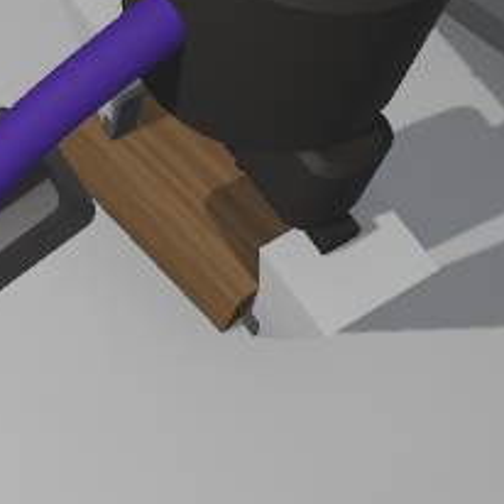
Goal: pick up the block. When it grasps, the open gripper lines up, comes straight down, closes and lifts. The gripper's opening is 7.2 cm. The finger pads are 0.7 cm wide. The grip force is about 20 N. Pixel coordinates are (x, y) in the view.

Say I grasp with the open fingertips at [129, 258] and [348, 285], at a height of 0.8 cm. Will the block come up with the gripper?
No.
